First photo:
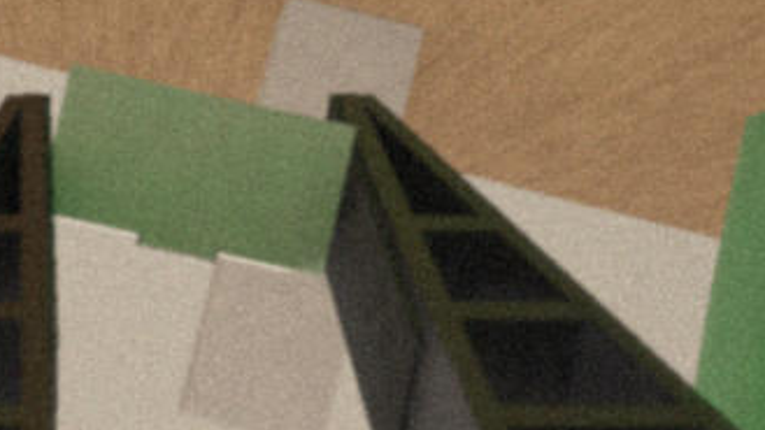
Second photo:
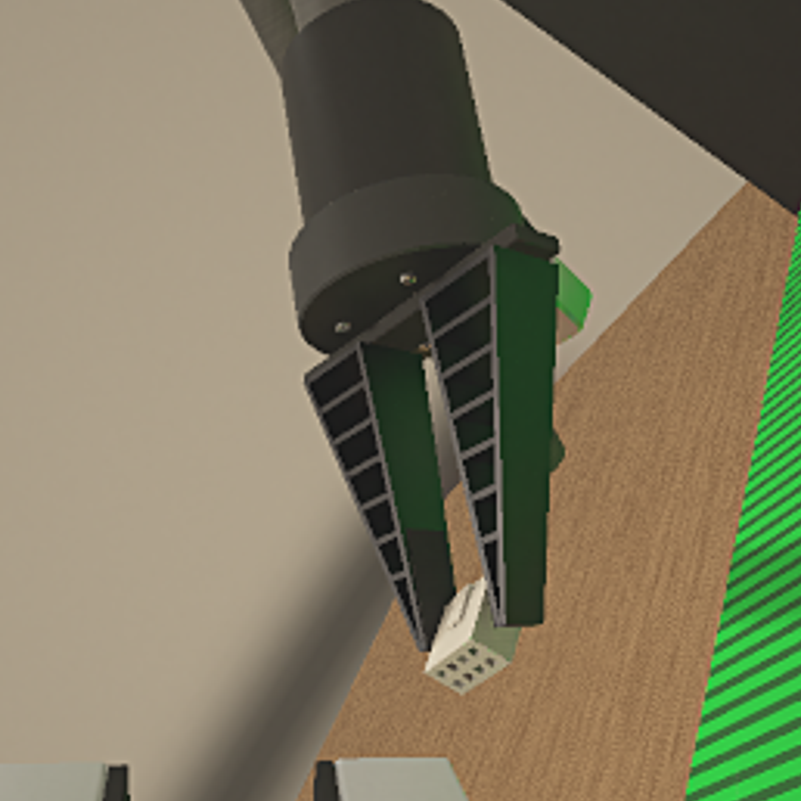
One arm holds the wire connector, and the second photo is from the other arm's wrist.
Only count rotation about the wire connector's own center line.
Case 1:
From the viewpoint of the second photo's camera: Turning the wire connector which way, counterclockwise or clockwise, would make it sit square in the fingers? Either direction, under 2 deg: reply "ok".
Clockwise

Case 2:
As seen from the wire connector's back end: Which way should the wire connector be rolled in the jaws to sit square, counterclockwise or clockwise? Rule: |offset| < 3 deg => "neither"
Counterclockwise

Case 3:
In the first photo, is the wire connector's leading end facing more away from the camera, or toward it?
Away

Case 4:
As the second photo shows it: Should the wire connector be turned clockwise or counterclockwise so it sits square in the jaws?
Clockwise

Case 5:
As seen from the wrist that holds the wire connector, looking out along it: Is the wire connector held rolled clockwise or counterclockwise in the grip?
Clockwise

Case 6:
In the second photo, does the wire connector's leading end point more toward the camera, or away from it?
Toward
